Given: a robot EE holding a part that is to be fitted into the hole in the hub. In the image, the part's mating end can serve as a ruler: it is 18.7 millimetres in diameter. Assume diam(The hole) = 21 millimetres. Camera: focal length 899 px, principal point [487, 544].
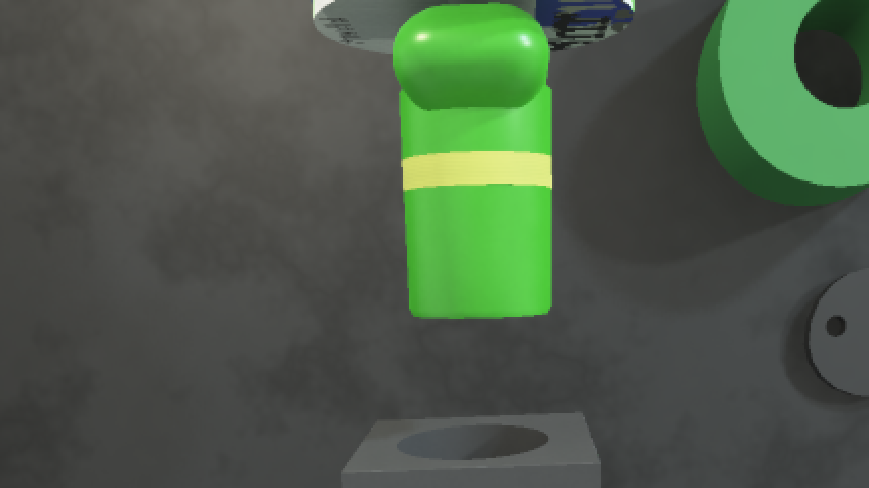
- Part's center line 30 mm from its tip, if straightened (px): [468, 60]
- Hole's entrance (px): [473, 440]
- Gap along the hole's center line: 17 mm
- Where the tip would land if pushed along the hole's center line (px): [486, 439]
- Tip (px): [480, 313]

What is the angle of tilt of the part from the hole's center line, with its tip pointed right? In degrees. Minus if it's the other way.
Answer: -1
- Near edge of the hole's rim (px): [473, 459]
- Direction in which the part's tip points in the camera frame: [0.02, 0.95, 0.30]

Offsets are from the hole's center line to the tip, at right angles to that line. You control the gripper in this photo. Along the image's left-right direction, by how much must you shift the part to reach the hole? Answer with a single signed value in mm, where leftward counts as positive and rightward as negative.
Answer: +2 mm

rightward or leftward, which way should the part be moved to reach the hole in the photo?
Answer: leftward
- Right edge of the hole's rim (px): [548, 437]
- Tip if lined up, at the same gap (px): [466, 314]
